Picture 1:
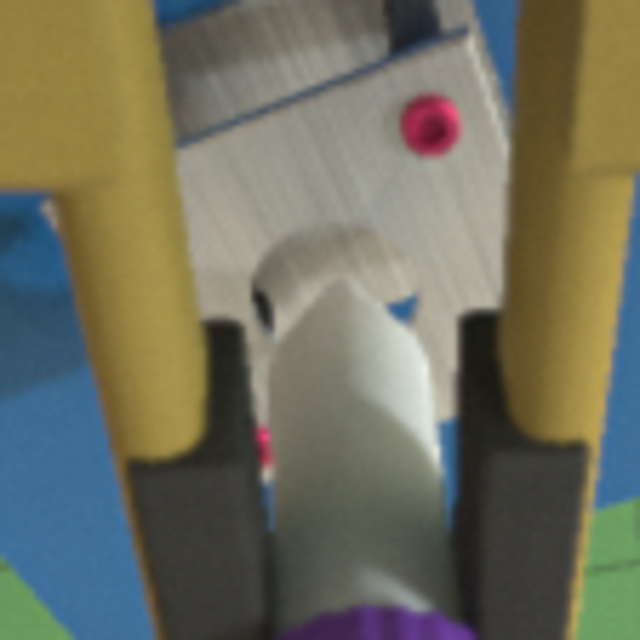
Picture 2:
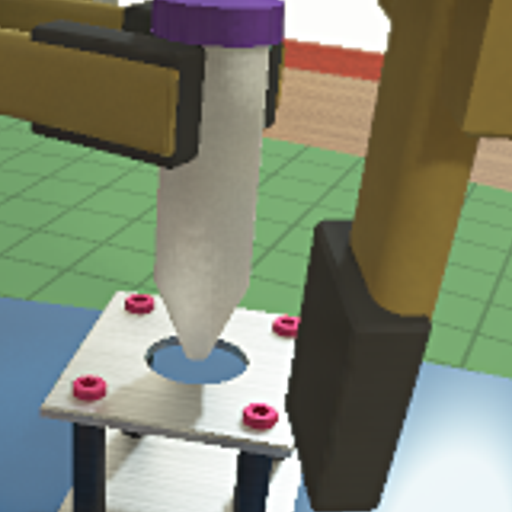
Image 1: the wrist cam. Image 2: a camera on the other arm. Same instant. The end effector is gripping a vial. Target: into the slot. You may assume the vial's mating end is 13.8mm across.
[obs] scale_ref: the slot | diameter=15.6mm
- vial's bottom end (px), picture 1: [342, 296]
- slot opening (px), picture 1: [335, 300]
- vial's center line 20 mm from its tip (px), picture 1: [353, 432]
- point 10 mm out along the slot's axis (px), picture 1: [340, 364]
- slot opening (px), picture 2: [196, 358]
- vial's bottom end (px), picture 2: [196, 354]
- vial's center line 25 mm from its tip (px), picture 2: [207, 198]
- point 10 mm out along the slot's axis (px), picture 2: [201, 298]
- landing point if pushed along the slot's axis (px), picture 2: [196, 355]
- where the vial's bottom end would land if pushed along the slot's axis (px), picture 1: [342, 295]
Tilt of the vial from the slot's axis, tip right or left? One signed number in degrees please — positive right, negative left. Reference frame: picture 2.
0.0
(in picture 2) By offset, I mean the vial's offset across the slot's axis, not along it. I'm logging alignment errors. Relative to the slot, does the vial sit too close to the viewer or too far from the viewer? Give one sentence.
It sits too far from the viewer.
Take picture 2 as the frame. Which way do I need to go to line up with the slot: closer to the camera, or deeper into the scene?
Closer to the camera.
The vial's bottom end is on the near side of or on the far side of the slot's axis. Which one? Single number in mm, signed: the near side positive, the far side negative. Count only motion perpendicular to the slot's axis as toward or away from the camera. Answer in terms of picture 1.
0.5
